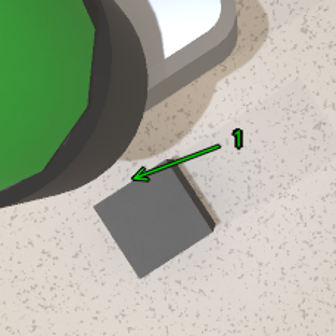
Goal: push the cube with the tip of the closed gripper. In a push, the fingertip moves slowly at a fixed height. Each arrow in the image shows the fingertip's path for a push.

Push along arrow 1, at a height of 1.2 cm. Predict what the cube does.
It slides, and turns counterclockwise by about 40° (seen from above).
